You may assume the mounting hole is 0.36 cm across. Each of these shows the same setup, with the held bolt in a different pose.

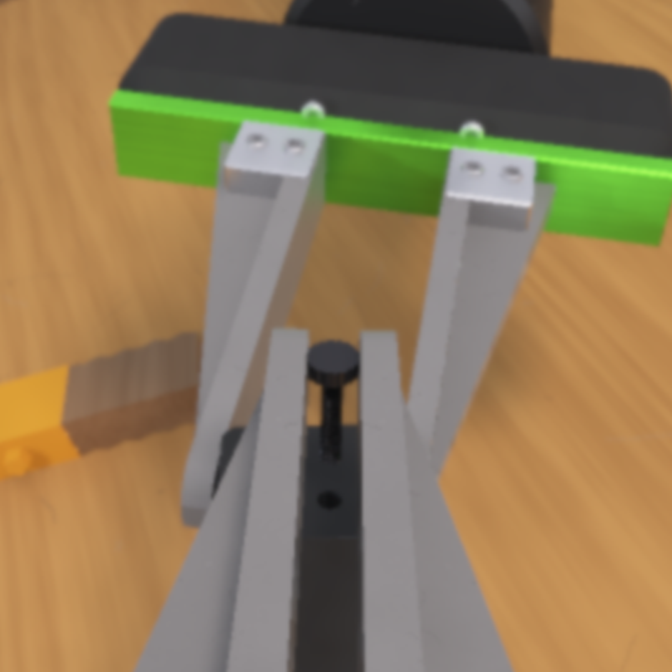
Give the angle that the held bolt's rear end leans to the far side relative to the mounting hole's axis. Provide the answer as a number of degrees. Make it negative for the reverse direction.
0
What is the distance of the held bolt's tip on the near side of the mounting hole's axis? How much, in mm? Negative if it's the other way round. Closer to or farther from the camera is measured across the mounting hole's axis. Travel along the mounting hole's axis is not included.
0.0
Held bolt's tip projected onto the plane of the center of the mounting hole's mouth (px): (329, 500)
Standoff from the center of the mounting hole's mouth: 7.9 mm

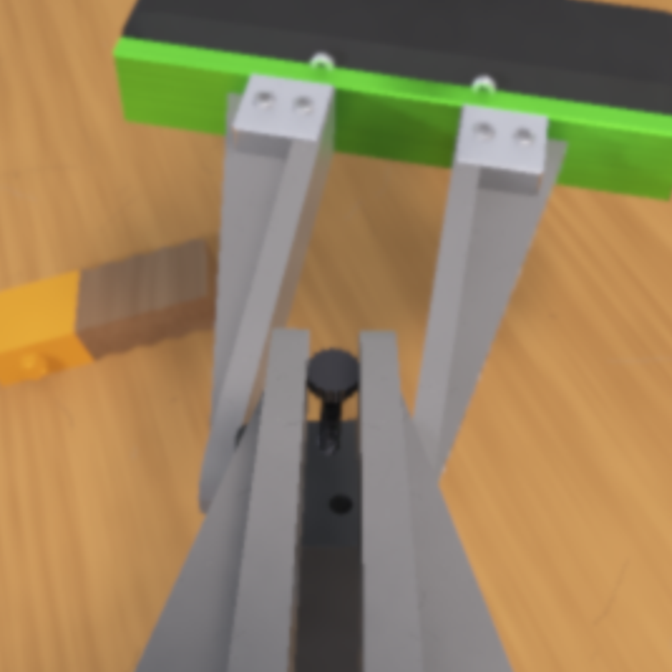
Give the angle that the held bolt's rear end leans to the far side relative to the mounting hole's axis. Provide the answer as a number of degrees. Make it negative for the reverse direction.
-5
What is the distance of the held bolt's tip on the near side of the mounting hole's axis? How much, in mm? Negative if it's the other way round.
-0.9
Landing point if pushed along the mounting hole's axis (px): (327, 498)
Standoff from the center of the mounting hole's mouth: 12.1 mm

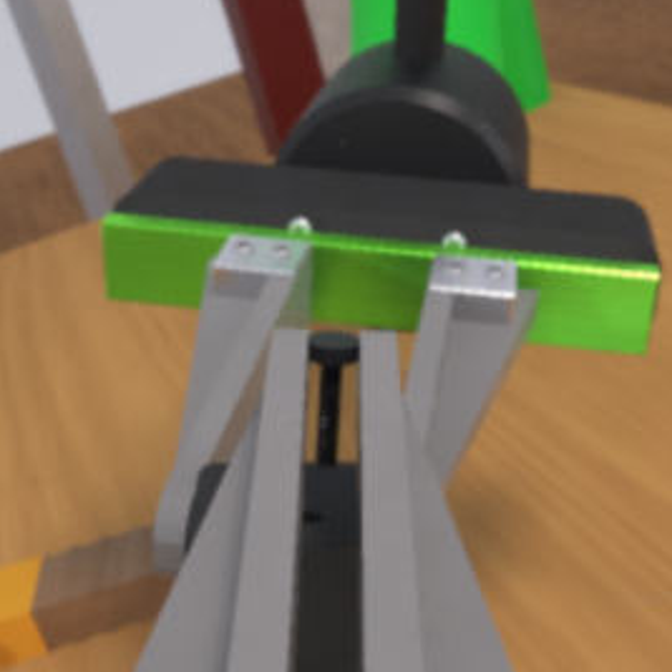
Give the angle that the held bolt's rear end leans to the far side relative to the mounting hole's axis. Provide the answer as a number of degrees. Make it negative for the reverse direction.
1
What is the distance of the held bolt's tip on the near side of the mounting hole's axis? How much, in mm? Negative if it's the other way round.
-1.3
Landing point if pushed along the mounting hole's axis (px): (324, 512)
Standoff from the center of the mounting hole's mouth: 7.2 mm

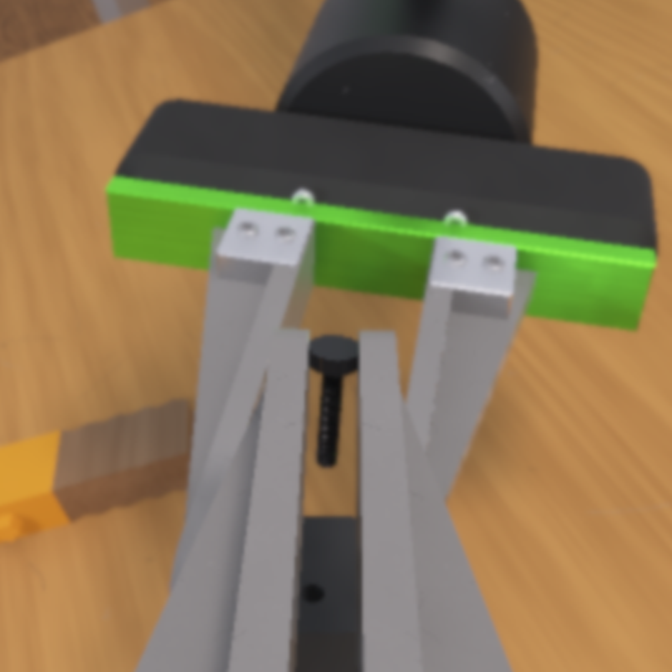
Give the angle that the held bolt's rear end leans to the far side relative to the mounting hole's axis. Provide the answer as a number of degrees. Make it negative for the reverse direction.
7
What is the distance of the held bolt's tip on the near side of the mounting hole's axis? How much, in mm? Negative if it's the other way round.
0.3
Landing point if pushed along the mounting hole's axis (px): (321, 594)
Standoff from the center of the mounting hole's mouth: 25.0 mm

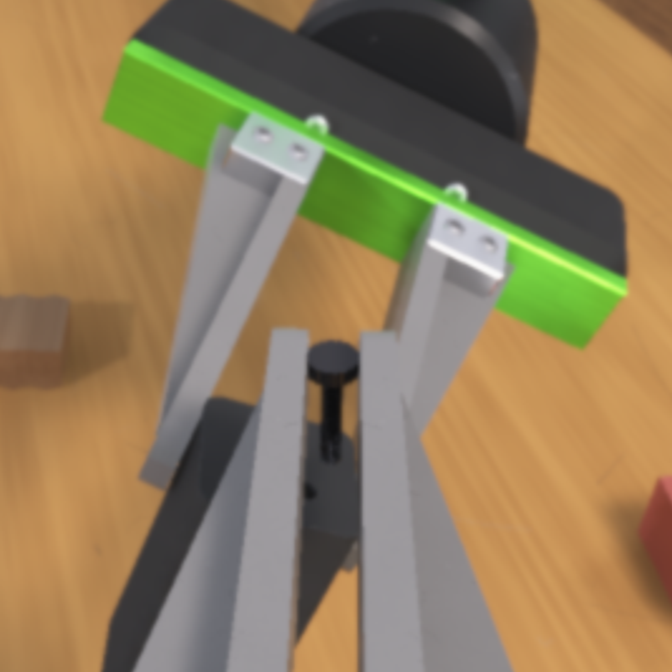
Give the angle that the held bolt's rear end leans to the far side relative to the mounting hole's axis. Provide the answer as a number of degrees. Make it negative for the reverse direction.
-9
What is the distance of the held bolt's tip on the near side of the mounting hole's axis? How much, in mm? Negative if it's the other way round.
3.0
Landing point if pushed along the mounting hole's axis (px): (305, 505)
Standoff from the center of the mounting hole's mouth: 9.2 mm

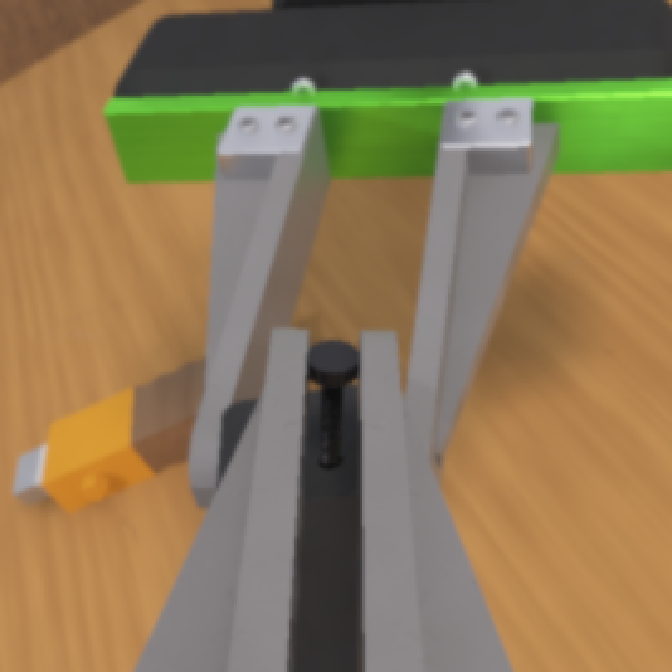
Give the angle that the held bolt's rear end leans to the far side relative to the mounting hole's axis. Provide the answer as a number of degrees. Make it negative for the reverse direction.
-2
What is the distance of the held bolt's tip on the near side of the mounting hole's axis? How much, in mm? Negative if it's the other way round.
0.0
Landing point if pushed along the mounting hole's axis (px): (330, 460)
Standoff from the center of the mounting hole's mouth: 0.4 mm

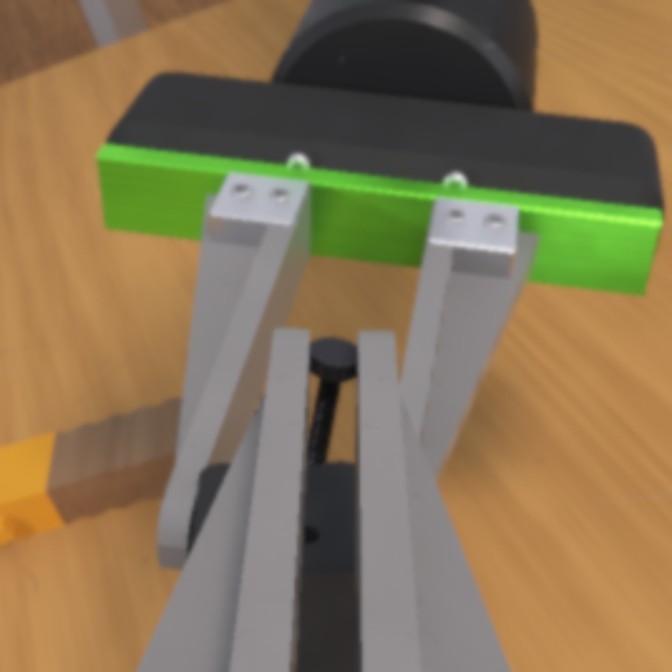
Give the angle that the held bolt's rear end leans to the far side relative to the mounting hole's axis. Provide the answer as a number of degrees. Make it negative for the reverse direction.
0
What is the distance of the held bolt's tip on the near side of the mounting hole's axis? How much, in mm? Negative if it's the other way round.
-2.4
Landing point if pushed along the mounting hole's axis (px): (314, 522)
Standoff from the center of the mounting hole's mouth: 11.0 mm

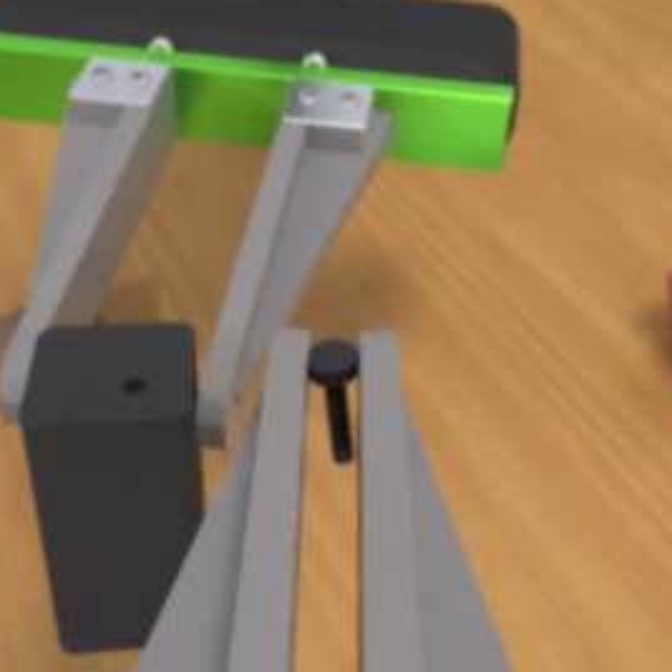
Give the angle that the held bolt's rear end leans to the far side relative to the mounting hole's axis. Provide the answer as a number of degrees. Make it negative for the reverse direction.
1
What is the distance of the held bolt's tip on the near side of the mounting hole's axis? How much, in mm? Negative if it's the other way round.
18.4
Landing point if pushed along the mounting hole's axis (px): (343, 459)
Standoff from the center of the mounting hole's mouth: 0.3 mm
